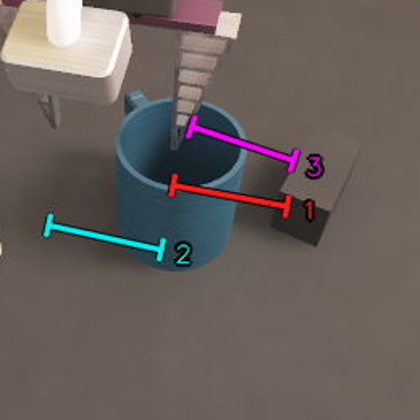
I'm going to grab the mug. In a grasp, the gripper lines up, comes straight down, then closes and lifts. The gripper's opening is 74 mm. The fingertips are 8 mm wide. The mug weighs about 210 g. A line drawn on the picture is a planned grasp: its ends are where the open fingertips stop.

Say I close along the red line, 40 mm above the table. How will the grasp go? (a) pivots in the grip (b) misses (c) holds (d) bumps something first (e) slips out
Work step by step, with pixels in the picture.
Open fingertips: (173, 185) and (287, 206)
Way in: clear.
The fingers overlap it by 43 mm from their tips.
Width at the pads: 3 mm
Once gripped, the pads press on it head-on.
Weight: about 210 g
Center of mass: (171, 185), 43 mm horizontally from the middle of where it's gripped
The pads can hold that.
Answer: c
